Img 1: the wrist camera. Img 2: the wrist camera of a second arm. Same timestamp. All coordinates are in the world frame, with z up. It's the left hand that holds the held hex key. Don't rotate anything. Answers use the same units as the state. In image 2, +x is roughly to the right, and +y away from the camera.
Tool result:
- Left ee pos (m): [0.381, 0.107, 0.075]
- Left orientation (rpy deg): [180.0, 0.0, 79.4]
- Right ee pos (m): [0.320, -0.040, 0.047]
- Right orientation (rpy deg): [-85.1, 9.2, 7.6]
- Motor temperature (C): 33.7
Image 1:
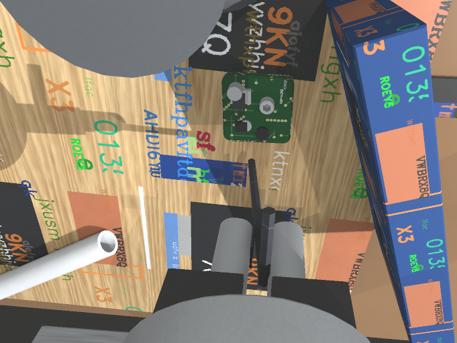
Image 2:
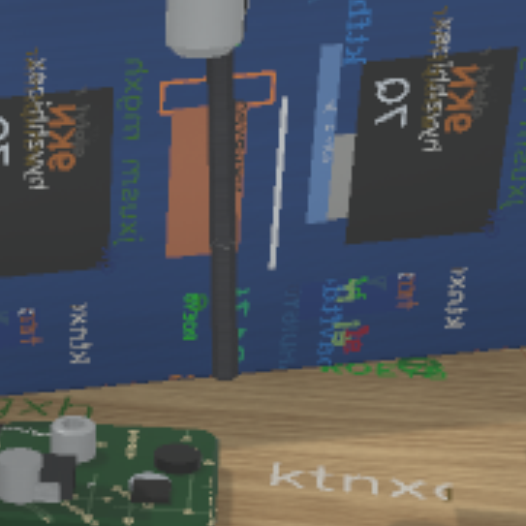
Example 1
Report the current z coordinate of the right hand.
0.047 m
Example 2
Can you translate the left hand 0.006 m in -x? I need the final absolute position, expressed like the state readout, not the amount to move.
[0.375, 0.107, 0.075]
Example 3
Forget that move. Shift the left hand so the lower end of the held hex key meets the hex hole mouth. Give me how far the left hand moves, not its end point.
[-0.022, 0.010, -0.012]
